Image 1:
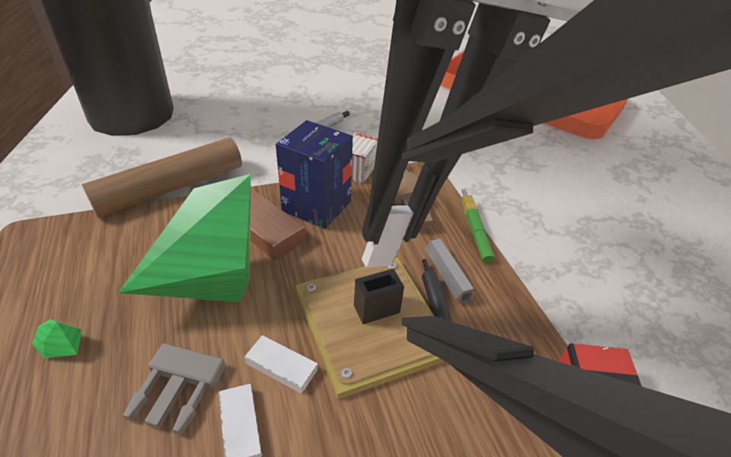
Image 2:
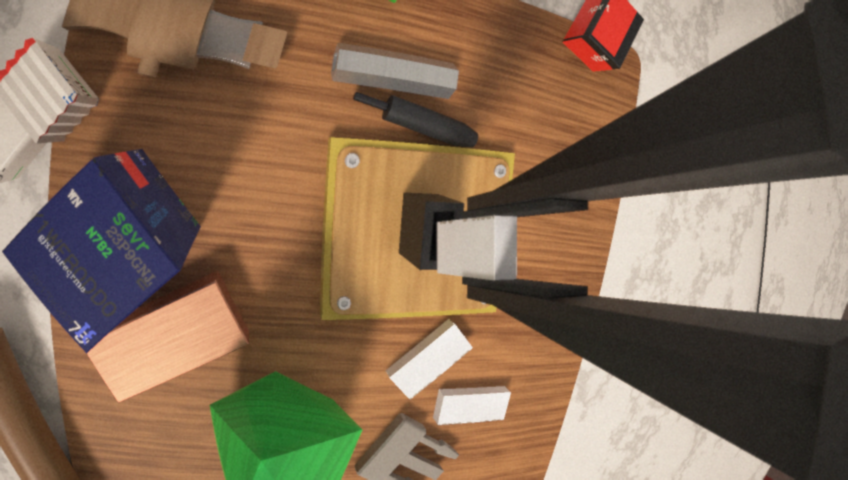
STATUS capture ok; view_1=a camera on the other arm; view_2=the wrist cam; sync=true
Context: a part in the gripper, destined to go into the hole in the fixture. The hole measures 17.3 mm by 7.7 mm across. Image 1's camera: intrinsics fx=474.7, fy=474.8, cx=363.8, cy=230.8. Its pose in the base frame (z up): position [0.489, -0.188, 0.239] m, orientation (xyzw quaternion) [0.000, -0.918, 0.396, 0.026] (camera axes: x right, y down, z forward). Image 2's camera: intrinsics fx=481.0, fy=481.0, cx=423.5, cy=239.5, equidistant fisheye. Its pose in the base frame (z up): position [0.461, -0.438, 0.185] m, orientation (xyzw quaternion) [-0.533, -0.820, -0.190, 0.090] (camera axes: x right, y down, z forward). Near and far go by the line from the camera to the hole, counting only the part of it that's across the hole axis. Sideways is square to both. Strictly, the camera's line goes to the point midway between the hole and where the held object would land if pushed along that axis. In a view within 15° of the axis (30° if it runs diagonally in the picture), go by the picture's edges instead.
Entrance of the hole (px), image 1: (379, 282)
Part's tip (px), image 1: (377, 262)
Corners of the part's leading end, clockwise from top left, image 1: (361, 259), (387, 257), (392, 265), (366, 267)
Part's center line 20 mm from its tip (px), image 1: (387, 235)
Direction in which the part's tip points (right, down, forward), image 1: [-0.26, 0.76, 0.60]
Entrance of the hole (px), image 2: (442, 236)
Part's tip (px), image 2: (446, 247)
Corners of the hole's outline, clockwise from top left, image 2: (434, 212), (455, 212), (450, 260), (430, 260)
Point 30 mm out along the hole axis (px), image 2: (481, 258)
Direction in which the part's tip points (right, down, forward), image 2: [-0.36, 0.01, 0.93]
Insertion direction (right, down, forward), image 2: [-0.35, -0.22, 0.91]
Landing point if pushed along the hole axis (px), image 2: (432, 239)
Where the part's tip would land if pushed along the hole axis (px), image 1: (375, 277)
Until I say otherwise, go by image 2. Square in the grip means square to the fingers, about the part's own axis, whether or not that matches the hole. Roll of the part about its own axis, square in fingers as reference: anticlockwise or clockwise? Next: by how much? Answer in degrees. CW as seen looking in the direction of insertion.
0°
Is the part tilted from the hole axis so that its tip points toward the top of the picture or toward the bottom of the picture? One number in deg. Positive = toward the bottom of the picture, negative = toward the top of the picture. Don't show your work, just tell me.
12
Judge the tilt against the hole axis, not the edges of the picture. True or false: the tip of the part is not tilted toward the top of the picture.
True
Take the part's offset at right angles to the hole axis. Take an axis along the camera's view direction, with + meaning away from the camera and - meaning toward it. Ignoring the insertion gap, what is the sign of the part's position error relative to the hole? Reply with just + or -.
-
